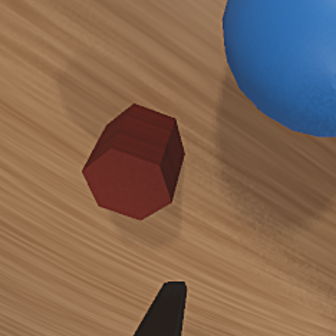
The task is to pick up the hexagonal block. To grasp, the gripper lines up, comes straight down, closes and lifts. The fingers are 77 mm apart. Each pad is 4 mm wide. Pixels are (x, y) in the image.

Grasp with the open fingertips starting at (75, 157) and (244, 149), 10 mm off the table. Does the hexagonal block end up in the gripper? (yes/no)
yes
